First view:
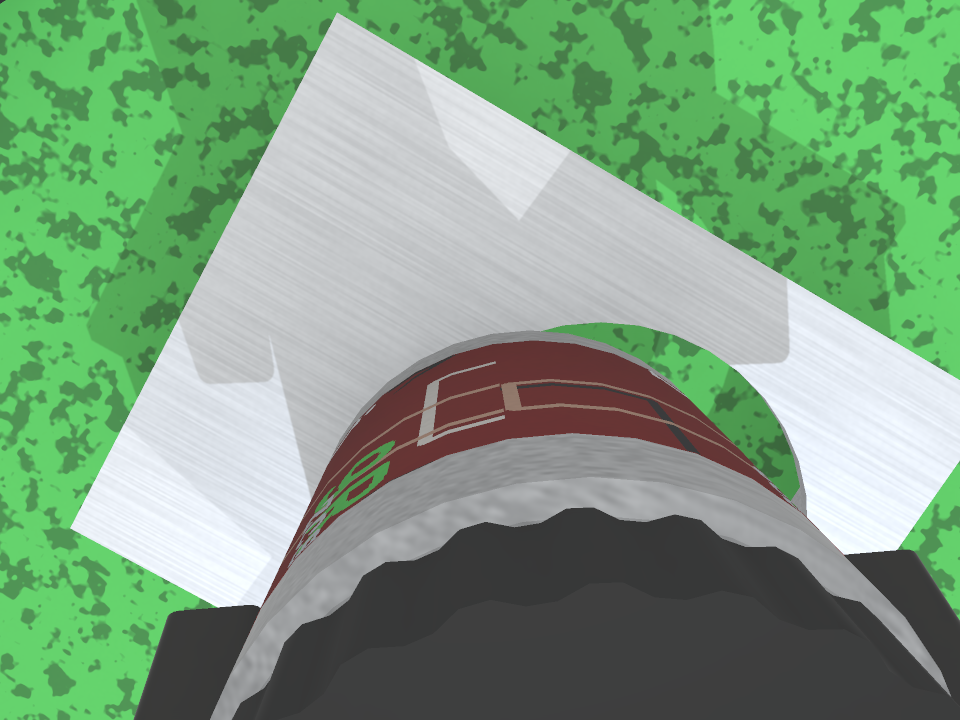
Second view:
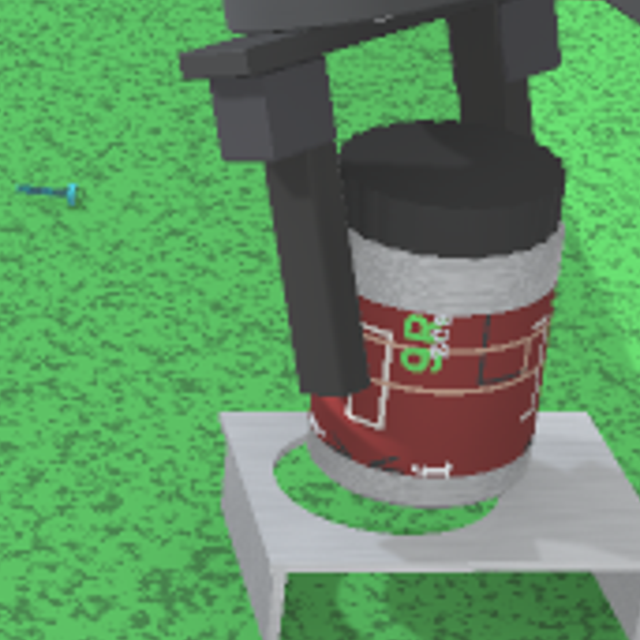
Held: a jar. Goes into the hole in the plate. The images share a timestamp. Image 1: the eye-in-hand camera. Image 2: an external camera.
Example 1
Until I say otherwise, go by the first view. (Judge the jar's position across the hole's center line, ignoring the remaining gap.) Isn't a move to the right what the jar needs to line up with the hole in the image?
Yes
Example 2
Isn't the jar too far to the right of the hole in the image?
No
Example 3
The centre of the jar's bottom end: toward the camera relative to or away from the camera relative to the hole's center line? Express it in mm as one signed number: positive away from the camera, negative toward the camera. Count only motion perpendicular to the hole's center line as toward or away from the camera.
-1.9
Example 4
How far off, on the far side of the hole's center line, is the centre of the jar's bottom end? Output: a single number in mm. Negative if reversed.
-1.9
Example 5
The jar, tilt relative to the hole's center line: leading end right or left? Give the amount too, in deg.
2° left
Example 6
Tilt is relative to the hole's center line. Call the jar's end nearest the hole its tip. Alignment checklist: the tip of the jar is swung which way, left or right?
left
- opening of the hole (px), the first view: [596, 528]
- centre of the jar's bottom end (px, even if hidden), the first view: [527, 535]
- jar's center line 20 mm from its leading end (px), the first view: [537, 597]
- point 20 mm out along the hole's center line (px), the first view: [611, 587]
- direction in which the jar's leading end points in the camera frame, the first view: [-0.02, -0.19, 0.98]
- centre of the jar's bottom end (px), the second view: [417, 456]
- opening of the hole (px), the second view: [386, 478]
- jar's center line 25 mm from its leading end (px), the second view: [427, 368]
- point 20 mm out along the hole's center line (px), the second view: [396, 407]
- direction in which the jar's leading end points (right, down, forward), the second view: [-0.04, 0.78, 0.63]
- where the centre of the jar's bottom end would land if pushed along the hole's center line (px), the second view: [415, 469]
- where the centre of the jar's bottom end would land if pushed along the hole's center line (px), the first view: [526, 525]
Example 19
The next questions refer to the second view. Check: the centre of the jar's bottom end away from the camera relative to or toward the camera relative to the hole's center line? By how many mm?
6.9 mm away
